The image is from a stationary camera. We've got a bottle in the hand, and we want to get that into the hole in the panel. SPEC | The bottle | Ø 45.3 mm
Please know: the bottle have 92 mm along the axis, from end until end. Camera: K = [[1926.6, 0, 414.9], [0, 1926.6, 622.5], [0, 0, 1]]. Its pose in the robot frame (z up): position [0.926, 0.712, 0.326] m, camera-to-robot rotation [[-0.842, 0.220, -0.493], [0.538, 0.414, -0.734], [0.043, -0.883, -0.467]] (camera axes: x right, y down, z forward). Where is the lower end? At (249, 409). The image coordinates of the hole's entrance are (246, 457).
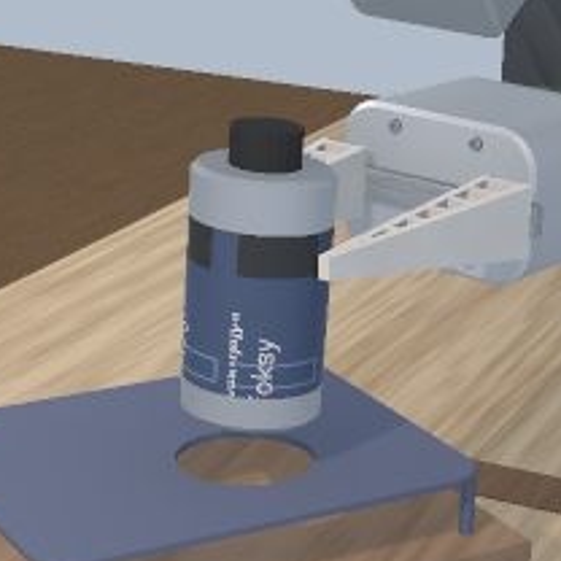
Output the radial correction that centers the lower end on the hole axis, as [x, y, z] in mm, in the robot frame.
[1.8, 0.7, 0.0]
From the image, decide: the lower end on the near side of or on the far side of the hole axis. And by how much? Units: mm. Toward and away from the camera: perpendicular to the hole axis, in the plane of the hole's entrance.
Can't tell exactly from this view: somewhere between 1 mm to the near side and 9 mm to the far side. A closer look or another angle would help.
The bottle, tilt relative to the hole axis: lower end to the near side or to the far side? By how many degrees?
near side, 1°
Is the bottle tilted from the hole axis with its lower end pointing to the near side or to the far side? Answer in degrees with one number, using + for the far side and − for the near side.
-1
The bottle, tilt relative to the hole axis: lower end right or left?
left
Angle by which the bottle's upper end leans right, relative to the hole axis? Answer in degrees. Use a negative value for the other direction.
3
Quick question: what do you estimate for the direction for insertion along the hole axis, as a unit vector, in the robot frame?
[0.00, 0.00, -1.00]
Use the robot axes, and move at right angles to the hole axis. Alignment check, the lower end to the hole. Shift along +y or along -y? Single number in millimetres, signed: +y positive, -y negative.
1
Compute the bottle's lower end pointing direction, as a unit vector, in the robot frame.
[0.06, -0.01, -1.00]
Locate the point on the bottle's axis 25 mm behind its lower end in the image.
(254, 335)
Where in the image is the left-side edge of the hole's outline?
(175, 456)
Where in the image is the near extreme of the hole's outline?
(245, 485)
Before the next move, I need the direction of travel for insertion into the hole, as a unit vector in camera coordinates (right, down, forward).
[-0.04, 0.88, 0.47]
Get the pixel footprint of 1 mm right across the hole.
3.1
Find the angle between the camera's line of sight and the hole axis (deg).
67°
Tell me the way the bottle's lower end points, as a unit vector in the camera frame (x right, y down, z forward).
[-0.10, 0.89, 0.44]
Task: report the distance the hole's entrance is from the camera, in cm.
63.6 cm
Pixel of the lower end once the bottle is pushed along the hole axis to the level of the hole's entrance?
(249, 455)
